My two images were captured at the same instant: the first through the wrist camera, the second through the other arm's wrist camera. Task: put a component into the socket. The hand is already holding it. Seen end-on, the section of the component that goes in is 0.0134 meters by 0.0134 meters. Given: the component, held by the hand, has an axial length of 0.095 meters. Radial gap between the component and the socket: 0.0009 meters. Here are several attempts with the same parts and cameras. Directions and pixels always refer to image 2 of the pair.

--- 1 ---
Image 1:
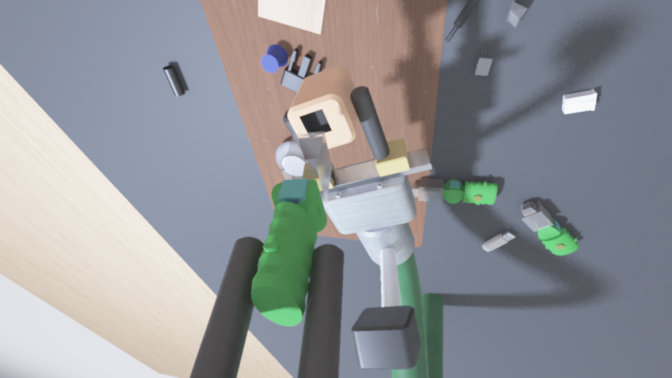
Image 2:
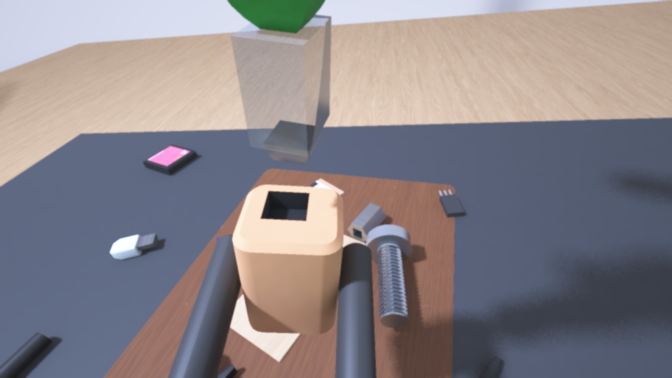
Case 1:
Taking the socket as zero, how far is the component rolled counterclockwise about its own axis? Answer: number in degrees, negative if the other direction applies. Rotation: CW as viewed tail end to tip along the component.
-13
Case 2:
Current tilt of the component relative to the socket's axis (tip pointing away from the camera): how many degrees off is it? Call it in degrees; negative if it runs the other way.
4
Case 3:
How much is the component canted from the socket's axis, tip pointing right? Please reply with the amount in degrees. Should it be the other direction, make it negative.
2
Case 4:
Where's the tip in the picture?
(294, 153)

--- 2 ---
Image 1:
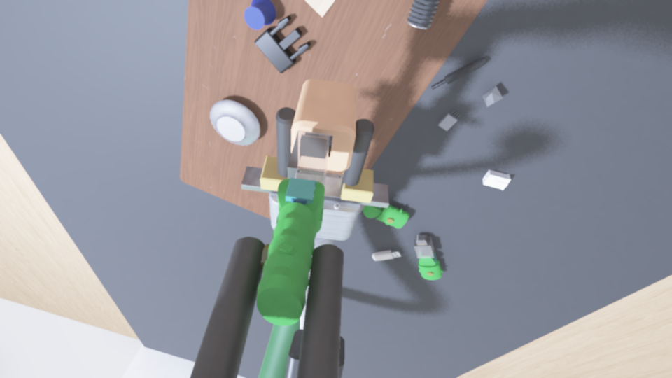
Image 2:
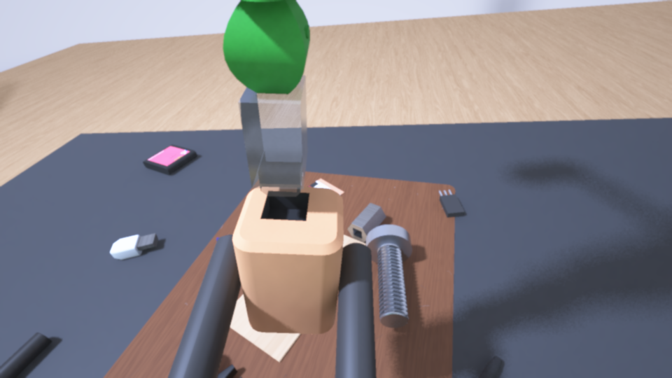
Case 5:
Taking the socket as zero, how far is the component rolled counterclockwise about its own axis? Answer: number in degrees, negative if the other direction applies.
1
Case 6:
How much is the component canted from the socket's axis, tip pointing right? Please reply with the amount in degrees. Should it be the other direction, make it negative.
2
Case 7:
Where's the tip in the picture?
(283, 188)

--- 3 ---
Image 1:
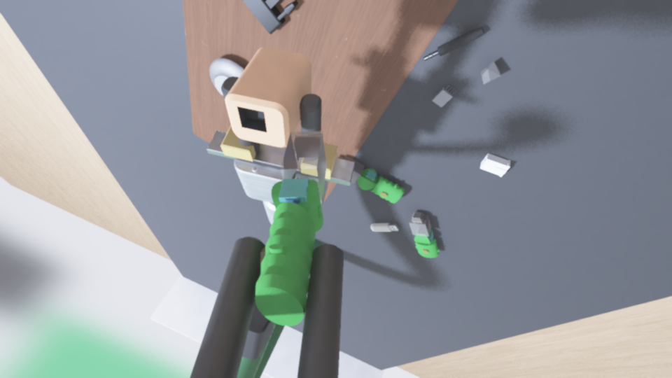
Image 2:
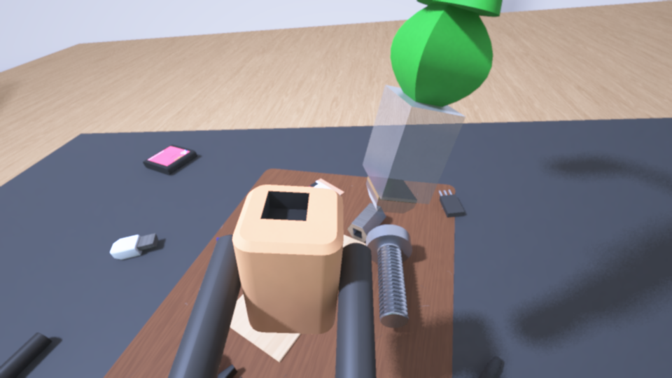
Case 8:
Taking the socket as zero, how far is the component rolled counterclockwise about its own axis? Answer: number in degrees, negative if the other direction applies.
9
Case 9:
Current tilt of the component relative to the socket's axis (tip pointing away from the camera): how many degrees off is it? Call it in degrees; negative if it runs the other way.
-9
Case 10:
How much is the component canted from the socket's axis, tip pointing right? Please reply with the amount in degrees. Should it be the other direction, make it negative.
-8
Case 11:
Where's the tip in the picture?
(386, 204)

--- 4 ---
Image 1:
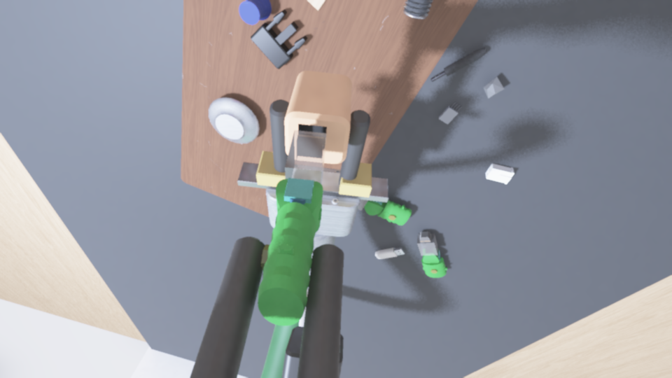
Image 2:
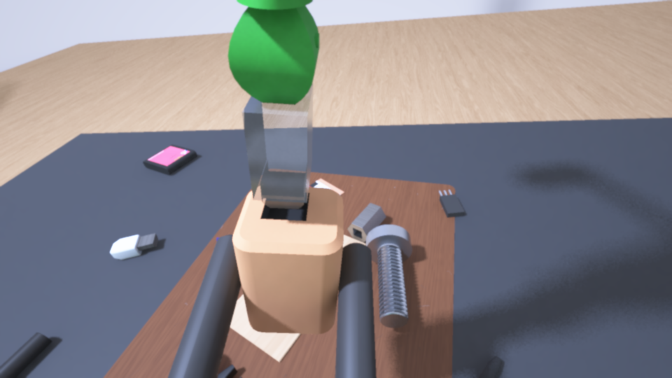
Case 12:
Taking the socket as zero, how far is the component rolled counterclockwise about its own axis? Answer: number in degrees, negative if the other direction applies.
0
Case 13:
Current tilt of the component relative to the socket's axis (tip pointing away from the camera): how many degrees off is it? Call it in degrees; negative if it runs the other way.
0
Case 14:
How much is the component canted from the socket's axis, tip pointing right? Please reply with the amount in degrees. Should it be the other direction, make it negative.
0
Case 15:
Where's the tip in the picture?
(286, 199)

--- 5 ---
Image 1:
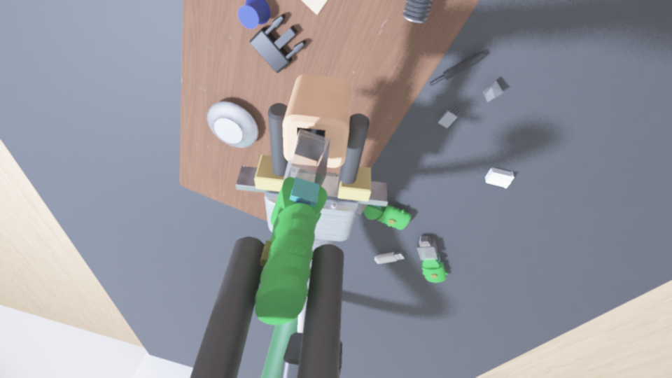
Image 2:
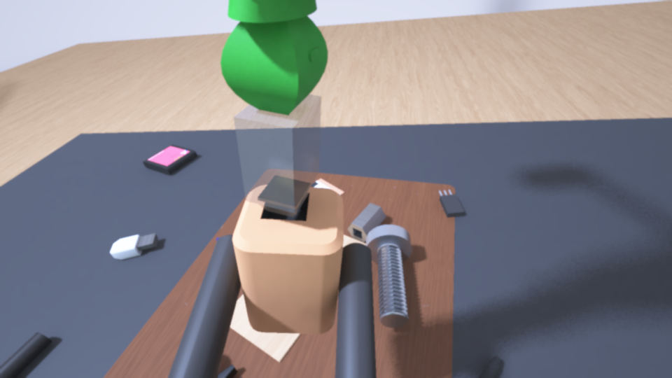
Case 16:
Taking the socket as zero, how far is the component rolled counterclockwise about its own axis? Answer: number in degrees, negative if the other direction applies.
-16
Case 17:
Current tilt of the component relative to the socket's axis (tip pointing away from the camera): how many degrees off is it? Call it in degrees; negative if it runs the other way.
0
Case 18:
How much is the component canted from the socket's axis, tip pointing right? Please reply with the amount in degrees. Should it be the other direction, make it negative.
0
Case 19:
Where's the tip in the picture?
(285, 205)
